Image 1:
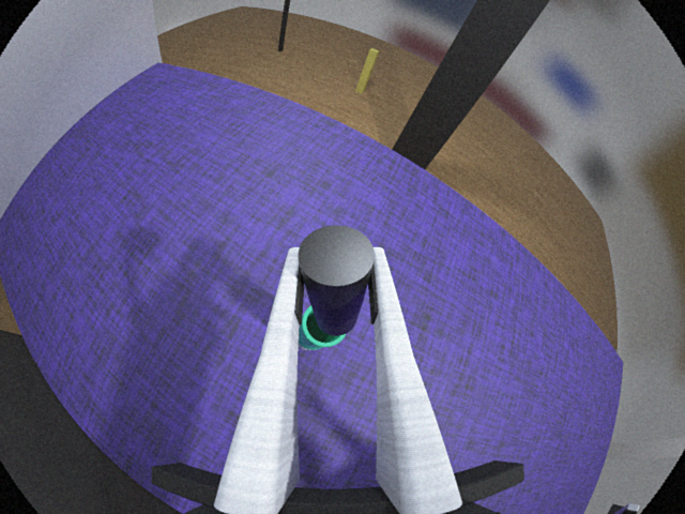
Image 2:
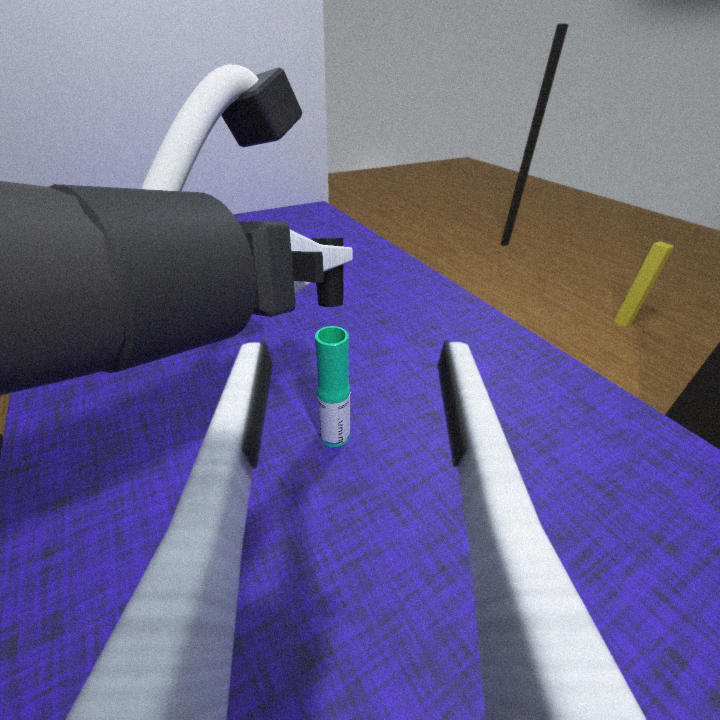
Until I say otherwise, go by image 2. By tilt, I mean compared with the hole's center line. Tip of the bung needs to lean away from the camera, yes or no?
Yes

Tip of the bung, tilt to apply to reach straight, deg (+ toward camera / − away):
-19.4°
